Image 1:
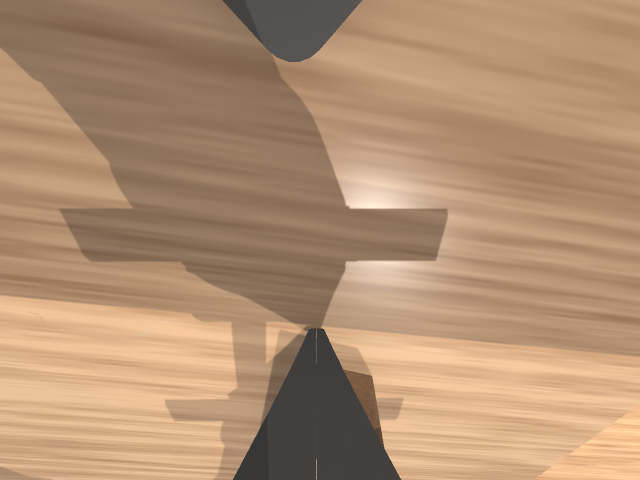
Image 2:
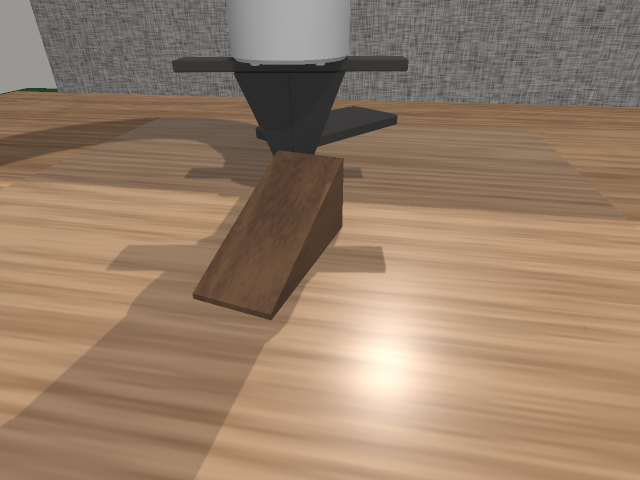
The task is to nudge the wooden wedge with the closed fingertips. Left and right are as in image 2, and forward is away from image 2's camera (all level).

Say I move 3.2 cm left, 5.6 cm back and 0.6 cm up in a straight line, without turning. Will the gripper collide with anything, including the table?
Yes.
